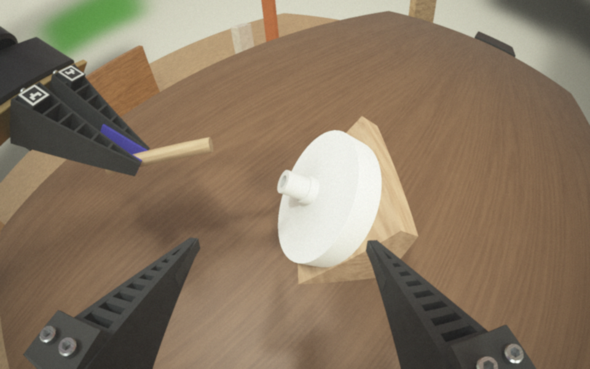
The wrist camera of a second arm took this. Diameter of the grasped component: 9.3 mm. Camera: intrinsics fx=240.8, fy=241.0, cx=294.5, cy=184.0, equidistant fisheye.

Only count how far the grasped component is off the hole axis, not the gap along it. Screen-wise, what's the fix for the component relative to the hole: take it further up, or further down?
Take it further down on the screen.

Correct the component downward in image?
Yes

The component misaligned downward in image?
No

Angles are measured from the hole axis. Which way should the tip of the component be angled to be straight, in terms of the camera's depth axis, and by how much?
Away from the camera, 20°

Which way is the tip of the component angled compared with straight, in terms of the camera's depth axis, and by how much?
Toward the camera, 20°

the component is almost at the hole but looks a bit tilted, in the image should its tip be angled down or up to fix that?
its tip should be angled down.

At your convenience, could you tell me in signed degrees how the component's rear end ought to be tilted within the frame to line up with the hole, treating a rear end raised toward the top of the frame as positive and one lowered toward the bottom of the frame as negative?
+29°

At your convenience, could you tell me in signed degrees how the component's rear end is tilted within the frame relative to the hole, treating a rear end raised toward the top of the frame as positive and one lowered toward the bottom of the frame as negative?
-29°

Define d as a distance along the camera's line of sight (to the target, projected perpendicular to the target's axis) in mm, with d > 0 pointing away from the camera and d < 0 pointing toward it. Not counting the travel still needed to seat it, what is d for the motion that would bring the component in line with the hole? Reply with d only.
29
